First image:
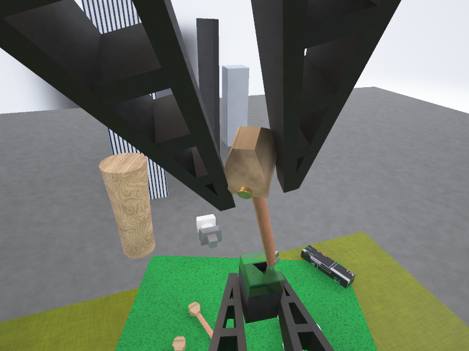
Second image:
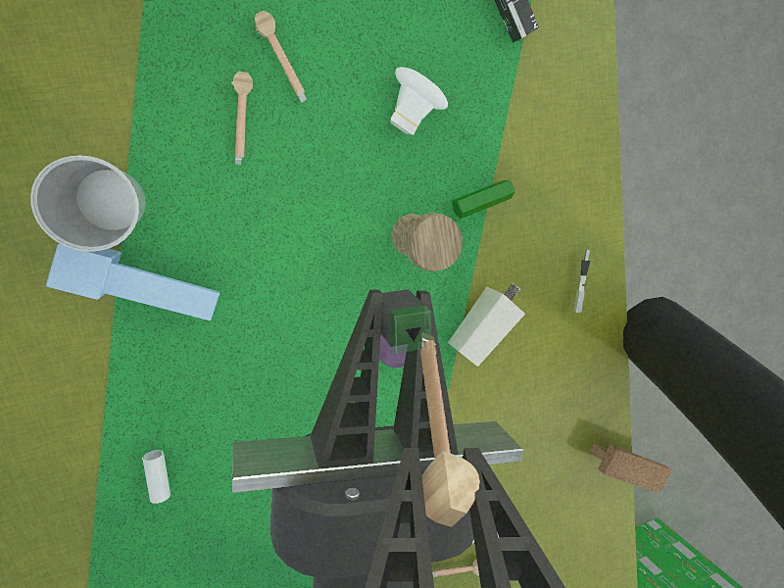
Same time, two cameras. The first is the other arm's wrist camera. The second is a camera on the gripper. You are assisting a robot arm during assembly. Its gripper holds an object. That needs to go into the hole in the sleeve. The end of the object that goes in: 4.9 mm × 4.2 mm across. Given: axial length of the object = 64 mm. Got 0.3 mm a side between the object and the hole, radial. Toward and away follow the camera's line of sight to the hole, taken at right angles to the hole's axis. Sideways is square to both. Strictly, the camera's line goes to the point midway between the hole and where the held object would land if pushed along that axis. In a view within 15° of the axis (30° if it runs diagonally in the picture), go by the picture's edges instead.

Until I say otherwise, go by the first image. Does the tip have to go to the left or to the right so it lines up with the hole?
left
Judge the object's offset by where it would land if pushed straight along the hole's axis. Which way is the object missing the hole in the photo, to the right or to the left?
It's missing it to the right.
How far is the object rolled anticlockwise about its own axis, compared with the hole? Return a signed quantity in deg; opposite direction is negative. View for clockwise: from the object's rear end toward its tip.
-28.7
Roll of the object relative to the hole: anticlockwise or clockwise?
clockwise
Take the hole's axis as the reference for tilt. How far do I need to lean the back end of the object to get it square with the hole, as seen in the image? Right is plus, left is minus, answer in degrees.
8.3°
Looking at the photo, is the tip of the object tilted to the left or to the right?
To the right.
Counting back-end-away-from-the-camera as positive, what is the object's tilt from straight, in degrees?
-19.5 degrees
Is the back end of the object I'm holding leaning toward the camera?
Yes.
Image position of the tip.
(272,263)
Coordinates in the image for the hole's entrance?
(261,266)
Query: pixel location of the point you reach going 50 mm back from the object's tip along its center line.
(256,181)
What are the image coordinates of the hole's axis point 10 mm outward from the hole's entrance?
(264,248)
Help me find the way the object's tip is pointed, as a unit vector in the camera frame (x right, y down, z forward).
[0.18, 0.63, 0.76]
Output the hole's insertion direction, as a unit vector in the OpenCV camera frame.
[-0.04, 0.83, 0.55]
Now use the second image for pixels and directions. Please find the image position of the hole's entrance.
(413,332)
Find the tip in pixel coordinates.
(425,337)
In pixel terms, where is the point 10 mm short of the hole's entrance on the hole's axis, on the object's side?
(424,345)
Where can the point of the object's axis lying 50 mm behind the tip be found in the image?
(443,463)
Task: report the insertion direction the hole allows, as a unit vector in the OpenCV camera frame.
[-0.30, -0.30, 0.91]
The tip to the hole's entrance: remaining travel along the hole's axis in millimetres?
2 mm
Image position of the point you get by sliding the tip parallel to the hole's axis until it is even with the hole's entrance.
(423,334)
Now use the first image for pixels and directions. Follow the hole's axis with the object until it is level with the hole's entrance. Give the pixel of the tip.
(271,267)
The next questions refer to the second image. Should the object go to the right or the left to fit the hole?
It should go to the left.
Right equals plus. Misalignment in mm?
2 mm
